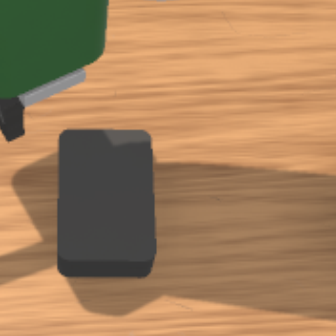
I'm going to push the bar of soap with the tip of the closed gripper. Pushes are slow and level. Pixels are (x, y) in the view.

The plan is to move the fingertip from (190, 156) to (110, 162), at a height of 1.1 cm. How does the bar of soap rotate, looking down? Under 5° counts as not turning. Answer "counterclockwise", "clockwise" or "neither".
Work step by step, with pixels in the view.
In the view, it goes mostly left.
The center of mass is at (104, 202).
The push's line passes above the center of mass.
Pushing left, above the center of mass, turns it counterclockwise.
Answer: counterclockwise
